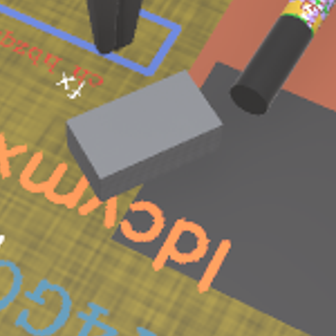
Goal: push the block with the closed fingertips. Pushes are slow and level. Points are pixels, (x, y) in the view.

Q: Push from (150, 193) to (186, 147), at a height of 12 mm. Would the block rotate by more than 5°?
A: Yes
